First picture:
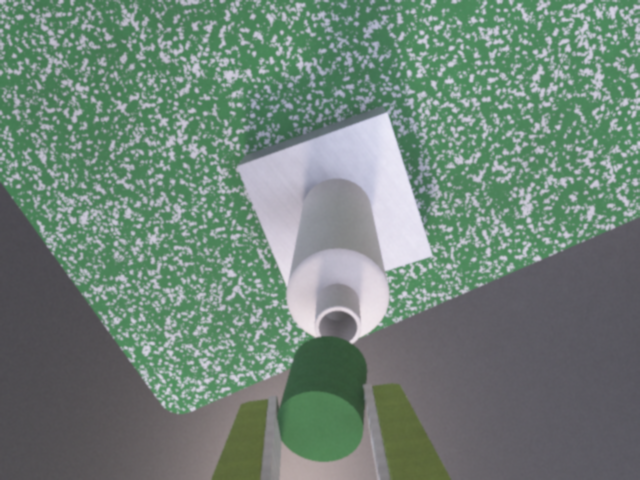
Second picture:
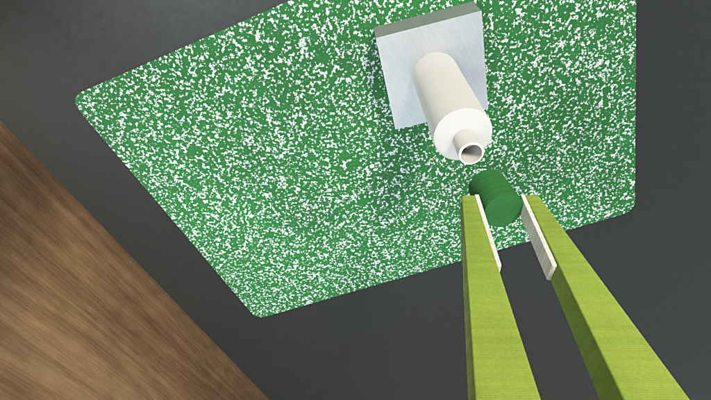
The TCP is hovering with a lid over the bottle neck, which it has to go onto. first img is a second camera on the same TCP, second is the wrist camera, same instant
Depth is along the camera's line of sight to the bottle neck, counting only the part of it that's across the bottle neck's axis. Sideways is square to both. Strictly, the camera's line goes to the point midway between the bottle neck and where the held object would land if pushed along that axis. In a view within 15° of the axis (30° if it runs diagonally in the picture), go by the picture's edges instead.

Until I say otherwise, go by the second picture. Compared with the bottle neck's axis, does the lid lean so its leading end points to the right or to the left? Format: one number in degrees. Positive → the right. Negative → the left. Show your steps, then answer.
Leading end at (486, 184)
10 mm back along its center line: (495, 198)
If it were straight, that would be at (492, 199)
The difference has a component of 2.5 px to the right
At about 2.57 px/mm, that's 2.5 / 2.57 = 1.0 mm
Its tail end leans asin(1.0 / 10) = 6° that way, so its leading end points to the left
Answer: -6
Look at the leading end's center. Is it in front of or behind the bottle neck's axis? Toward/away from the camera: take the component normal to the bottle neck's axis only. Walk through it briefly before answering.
The second picture: leading end at (486, 184), bottle neck at (471, 153)
The first picture: leading end at (329, 367), bottle neck at (338, 327)
Let g be the gap along the axis, d the offset away from the second picture's camera, and s the offset to the right in the second picture
s ≈ 0.2 mm
In the second picture it looks 14.5 mm out along the axis: 0.57 g + 0.82 d = 14.5
In the first picture it looks 8.2 mm out along the axis: 0.49 g - 0.72 d + 0.49 s = 8.2
Solving: g = 21.0 mm, d = 3.1 mm
Answer: behind
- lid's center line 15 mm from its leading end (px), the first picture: (321, 414)
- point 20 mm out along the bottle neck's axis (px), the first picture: (338, 373)
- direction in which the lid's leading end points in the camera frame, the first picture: [0.12, -0.38, 0.92]
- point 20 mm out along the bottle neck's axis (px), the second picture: (482, 178)
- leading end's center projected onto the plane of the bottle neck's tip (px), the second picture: (474, 158)
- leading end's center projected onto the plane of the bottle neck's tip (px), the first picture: (330, 319)
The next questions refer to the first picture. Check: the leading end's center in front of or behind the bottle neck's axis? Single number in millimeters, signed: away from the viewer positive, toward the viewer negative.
-2.3
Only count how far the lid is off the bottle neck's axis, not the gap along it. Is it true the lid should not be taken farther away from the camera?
No
